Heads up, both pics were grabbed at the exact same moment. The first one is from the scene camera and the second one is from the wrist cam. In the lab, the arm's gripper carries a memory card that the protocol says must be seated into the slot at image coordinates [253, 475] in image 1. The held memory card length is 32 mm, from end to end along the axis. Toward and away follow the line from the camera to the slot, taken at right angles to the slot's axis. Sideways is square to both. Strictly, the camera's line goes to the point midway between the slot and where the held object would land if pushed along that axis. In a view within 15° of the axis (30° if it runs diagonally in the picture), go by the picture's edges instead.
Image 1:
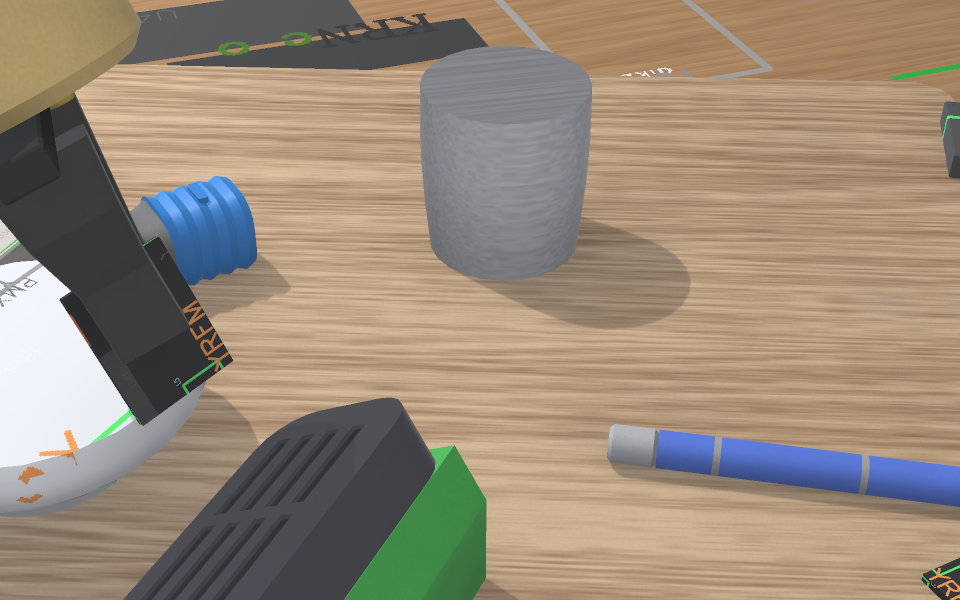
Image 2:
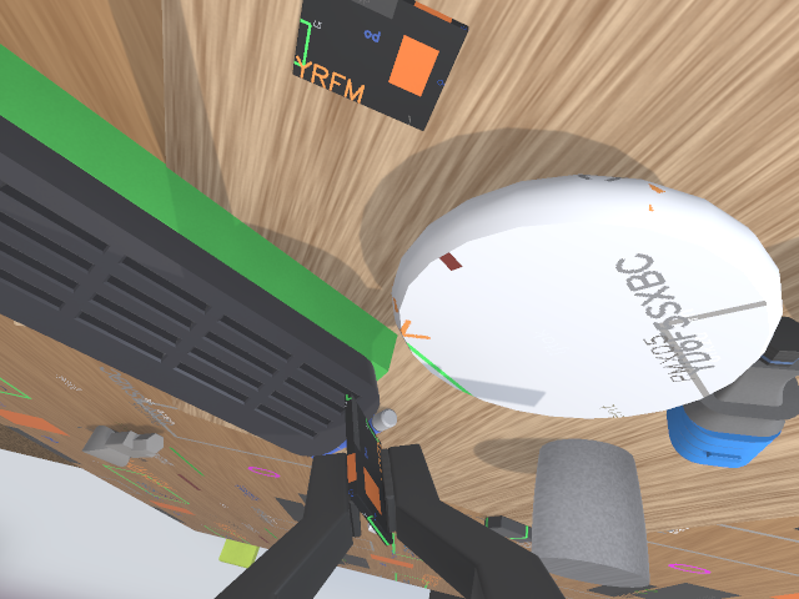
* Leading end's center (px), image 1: (187,392)
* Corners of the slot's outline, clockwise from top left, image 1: (279,441), (287,440), (225,511), (217,512)
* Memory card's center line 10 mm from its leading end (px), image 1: (163,354)
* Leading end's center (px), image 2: (363,419)
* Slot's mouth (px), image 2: (330,383)
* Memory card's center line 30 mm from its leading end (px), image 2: (371,514)
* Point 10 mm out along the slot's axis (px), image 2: (332,405)
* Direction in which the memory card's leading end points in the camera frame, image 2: [-0.13, -0.55, 0.82]
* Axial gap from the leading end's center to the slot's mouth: 20.6 mm
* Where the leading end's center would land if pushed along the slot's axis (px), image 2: (357,373)
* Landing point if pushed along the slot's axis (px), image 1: (236,468)

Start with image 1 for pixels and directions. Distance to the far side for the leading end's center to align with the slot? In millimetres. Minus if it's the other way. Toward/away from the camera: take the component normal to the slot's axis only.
-9.3

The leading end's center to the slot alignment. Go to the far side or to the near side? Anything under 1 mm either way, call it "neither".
Near side

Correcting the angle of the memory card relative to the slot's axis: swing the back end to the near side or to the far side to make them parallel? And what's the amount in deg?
Far side, 2.2 deg

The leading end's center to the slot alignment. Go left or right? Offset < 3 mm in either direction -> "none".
none

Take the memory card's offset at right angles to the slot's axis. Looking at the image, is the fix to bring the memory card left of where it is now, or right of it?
The fix is to bring it right.

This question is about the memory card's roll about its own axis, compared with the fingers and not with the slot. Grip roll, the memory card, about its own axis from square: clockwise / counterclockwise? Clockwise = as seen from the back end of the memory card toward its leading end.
Counterclockwise

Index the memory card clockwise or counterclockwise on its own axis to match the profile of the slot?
Counterclockwise

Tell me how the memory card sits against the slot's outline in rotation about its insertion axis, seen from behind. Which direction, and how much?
Clockwise, 24.8 degrees

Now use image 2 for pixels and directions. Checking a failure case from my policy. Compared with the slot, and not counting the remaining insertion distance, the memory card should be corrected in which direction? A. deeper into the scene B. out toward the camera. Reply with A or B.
A

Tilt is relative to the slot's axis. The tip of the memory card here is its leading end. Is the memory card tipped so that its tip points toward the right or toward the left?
Its tip points toward the right.

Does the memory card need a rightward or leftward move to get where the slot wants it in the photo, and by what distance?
Leftward, 9.1 mm

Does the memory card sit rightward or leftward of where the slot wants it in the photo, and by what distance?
Rightward, 9.1 mm
